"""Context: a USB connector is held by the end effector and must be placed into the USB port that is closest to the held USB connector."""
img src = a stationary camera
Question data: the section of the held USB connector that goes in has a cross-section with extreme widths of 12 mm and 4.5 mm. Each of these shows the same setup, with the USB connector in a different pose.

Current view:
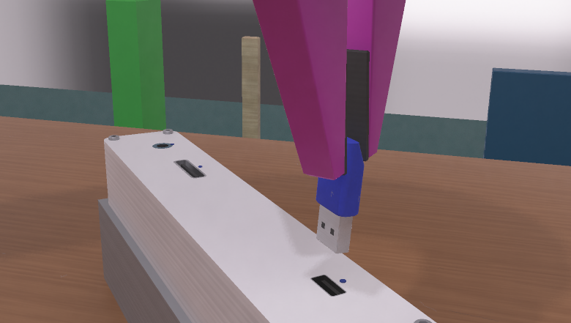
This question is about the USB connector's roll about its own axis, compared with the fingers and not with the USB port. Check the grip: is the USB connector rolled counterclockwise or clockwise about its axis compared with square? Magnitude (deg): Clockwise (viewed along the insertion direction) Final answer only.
clockwise, 30°
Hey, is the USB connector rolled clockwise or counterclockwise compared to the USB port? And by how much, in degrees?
clockwise, 1°
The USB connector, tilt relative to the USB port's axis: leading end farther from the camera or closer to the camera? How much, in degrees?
closer, 3°
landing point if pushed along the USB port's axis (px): (330, 289)

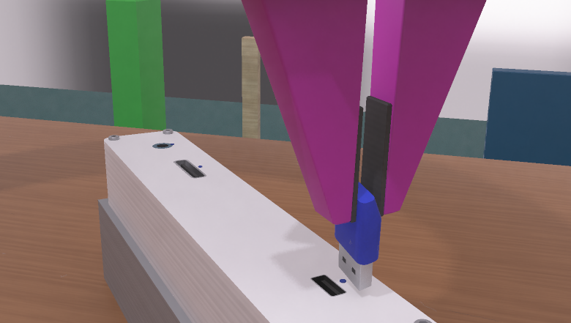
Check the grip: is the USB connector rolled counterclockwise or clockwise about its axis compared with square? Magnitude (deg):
counterclockwise, 1°
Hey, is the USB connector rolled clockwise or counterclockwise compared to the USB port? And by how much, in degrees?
0°
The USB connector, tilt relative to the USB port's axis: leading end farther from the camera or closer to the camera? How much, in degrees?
farther, 18°
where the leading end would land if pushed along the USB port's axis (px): (353, 289)

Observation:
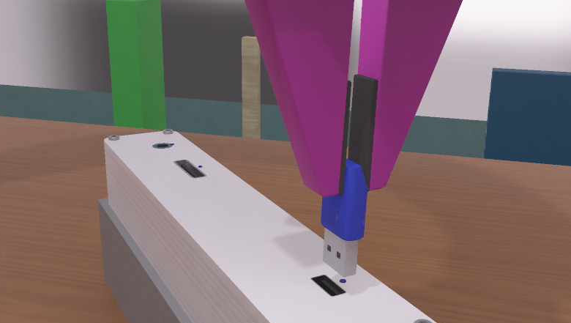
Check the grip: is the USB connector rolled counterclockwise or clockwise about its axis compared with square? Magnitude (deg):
0°
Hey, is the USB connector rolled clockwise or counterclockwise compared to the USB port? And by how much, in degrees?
0°
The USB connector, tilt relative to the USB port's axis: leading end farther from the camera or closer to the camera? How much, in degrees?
closer, 1°
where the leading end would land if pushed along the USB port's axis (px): (337, 292)

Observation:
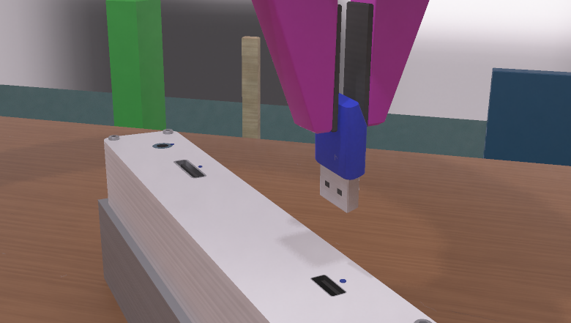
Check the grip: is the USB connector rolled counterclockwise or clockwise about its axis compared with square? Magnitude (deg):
counterclockwise, 9°
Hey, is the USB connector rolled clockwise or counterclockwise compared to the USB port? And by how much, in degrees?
counterclockwise, 10°
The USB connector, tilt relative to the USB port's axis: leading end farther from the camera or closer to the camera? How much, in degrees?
farther, 14°
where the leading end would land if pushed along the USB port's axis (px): (335, 291)
